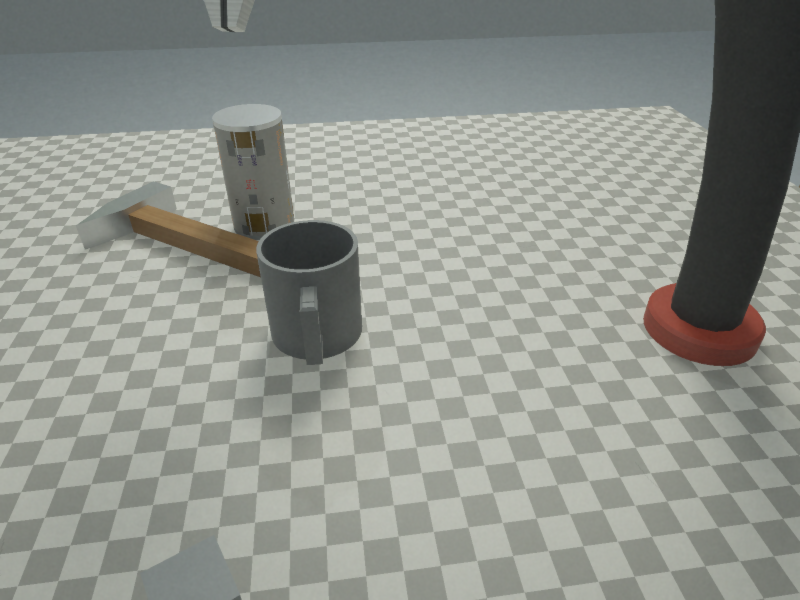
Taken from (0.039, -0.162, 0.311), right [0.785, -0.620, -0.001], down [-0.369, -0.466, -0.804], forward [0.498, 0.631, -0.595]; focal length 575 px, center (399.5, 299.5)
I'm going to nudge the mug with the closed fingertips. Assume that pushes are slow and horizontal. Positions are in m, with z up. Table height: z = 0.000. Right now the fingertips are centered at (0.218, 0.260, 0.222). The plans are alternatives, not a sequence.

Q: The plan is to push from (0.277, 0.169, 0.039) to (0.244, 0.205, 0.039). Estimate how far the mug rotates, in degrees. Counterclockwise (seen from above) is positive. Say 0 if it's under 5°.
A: 25

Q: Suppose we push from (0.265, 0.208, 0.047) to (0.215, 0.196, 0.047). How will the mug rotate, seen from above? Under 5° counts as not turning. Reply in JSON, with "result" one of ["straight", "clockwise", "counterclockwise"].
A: {"result": "counterclockwise"}

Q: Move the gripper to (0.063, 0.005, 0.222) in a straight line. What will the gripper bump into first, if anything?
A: Nothing

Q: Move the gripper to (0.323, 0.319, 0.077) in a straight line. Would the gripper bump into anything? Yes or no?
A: No

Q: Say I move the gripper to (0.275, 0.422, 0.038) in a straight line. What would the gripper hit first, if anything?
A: The can

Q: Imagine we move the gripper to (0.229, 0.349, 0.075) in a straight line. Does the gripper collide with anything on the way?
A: Yes.
